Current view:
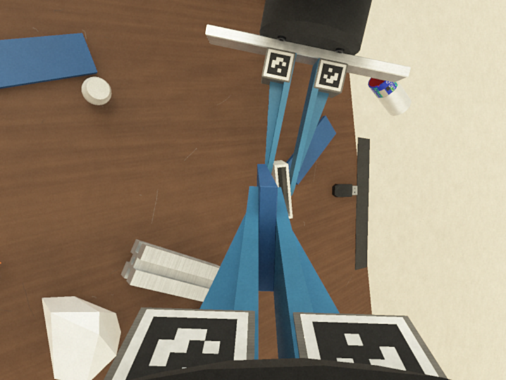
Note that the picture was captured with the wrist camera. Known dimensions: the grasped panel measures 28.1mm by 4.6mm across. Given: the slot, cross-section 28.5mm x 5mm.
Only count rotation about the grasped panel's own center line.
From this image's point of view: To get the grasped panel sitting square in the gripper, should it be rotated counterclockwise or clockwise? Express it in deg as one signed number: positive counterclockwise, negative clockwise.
0
